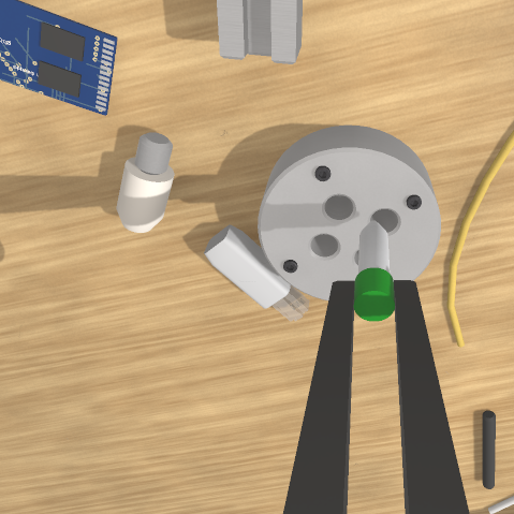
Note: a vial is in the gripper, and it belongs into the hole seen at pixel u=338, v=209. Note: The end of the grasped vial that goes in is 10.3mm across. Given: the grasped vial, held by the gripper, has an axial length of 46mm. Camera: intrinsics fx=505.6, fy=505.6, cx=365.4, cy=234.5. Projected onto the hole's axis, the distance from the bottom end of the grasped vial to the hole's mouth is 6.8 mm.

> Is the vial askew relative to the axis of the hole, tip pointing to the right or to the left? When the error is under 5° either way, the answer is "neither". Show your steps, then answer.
Tip at (373, 223)
30 mm back along its center line: (374, 273)
If it were straight, that would be at (377, 271)
The difference has a component of 3.3 px to the left
At about 3.07 px/mm, that's 3.3 / 3.07 = 1.1 mm
Its rear end leans asin(1.1 / 30) = 2° that way, so its tip points to the right
So: neither

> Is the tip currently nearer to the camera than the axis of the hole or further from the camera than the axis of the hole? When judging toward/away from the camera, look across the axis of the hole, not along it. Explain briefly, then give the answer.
Tip at (373, 223), hole at (338, 209)
Gap along the axis ≈ 6.8 mm
Pushed straight in, it lands at (372, 213)
Its miss has a component of 5.6 px further from the camera
Scale that way ≈ 2.25 px/mm
Offset = 5.6 / 2.25 = 2.5 mm
So: Further

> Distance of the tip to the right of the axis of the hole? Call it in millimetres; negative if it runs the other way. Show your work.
Tip at (373, 223), hole at (338, 209)
Gap along the axis ≈ 6.8 mm
Pushed straight in, it lands at (372, 213)
Its miss has a component of 33.9 px to the right
Scale that way ≈ 2.6 px/mm
Offset = 33.9 / 2.6 = 13.0 mm
So: 13.0

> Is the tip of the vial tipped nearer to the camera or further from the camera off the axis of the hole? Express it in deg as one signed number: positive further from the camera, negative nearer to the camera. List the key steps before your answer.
Tip at (373, 223)
30 mm back along its center line: (374, 273)
If it were straight, that would be at (377, 271)
The difference has a component of 2.2 px further from the camera
At about 2.46 px/mm, that's 2.2 / 2.46 = 0.9 mm
Its rear end leans asin(0.9 / 30) = 2° that way, so its tip points nearer to the camera
So: -2
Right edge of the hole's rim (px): (353, 208)
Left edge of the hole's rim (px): (324, 209)
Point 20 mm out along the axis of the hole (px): (337, 237)
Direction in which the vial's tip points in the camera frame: [0.01, -0.57, 0.82]
